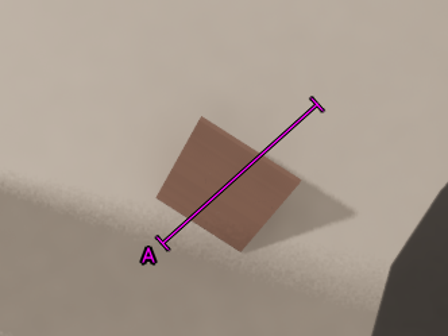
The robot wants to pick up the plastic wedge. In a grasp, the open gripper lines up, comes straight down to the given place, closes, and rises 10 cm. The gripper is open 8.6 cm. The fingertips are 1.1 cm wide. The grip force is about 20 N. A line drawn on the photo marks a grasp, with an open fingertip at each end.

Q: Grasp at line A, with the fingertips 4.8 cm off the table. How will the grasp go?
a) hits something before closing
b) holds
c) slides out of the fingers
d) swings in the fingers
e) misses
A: e
